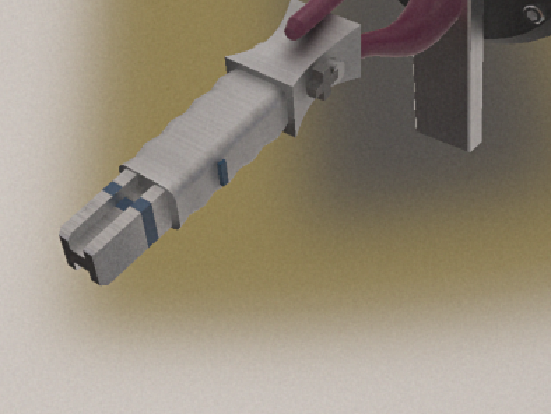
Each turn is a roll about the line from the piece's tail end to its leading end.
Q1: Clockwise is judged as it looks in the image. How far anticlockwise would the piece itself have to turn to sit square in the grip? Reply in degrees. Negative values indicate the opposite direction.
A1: +4
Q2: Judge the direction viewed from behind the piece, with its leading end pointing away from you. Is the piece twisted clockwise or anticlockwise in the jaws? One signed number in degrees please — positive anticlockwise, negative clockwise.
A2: +4
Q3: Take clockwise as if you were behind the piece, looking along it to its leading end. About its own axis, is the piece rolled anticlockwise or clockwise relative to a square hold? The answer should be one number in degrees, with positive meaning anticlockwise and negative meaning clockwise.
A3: +4
